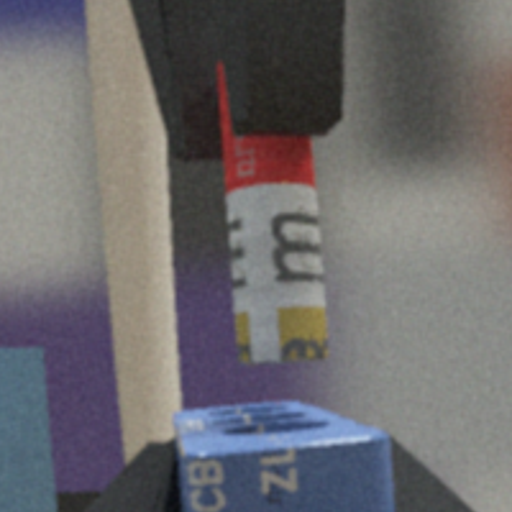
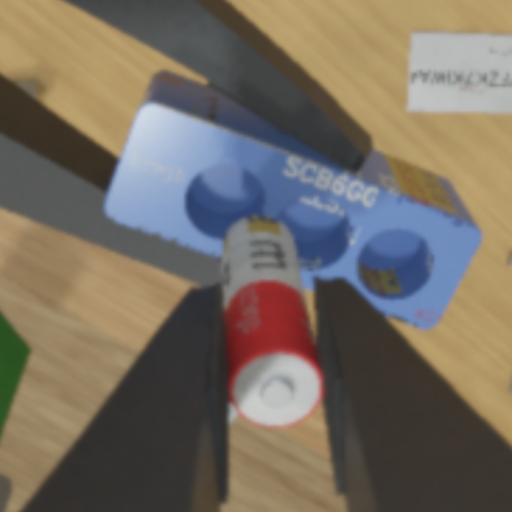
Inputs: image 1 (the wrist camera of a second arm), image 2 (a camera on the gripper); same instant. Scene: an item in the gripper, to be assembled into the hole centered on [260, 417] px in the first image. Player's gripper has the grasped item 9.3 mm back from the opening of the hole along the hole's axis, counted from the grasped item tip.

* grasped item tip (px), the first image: [283, 362]
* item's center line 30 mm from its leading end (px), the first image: [269, 177]
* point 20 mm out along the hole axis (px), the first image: [250, 301]
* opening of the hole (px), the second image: [311, 234]
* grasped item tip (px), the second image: [258, 248]
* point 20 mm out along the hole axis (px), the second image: [319, 275]
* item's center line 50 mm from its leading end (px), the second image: [276, 390]
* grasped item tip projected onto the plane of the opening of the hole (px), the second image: [257, 230]
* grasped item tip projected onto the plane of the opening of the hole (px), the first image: [288, 421]
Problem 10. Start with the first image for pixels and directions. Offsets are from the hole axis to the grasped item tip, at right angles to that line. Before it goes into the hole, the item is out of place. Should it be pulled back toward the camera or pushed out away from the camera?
Pushed out
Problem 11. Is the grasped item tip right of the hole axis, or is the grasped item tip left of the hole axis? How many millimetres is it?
right, 4.6 mm
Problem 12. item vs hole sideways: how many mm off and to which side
4.6 mm, right
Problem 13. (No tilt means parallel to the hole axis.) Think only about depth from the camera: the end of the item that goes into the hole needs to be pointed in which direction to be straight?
Away from the camera
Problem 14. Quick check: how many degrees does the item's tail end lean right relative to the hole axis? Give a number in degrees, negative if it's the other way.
1
